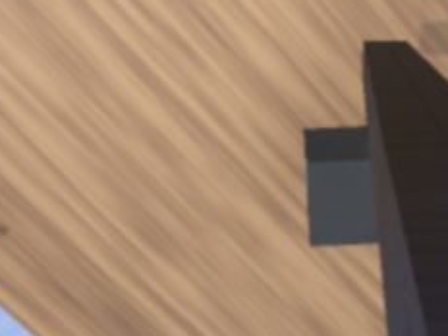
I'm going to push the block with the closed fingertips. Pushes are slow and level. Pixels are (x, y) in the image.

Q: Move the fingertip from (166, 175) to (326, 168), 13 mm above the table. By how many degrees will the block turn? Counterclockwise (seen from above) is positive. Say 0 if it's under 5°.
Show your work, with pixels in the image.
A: In the image, it goes mostly right.
The center of mass is at (347, 184). Projected to the push's height, it's at (349, 193).
The push's line passes above the center of mass.
Pushing right, above the center of mass, turns it clockwise.
Answer: -17
